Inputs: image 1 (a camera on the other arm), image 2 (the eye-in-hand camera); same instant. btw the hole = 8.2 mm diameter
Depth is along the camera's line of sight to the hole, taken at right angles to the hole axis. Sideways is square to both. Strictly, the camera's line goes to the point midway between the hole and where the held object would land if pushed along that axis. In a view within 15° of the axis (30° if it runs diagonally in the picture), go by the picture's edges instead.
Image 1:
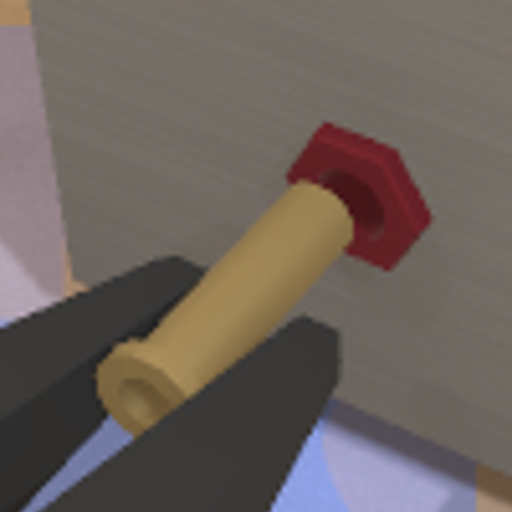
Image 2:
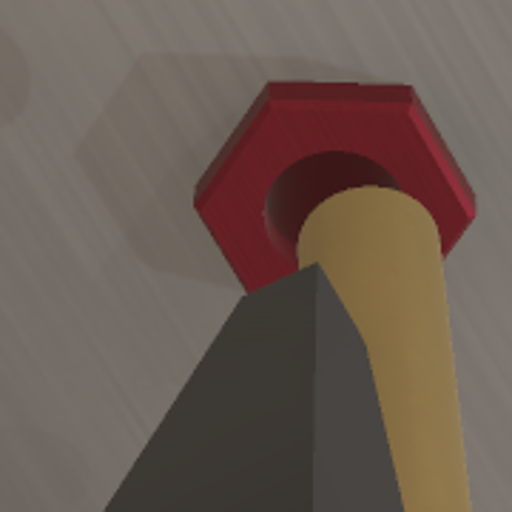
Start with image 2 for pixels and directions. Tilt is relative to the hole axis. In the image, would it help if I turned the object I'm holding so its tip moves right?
Yes
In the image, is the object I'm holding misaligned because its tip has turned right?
No
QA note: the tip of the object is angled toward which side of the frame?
Left
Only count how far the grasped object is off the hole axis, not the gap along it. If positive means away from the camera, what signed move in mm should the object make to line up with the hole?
+1.1 mm
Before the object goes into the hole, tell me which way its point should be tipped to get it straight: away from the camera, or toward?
Away
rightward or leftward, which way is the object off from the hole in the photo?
rightward
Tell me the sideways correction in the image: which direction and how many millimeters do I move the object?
Left, 1.9 mm
